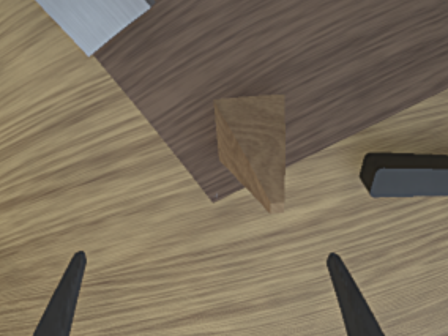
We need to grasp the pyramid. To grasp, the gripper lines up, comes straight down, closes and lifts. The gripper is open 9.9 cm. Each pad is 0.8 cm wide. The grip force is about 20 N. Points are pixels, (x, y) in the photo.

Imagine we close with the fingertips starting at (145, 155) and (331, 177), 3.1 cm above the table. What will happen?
It's held firmly, and lifts cleanly.
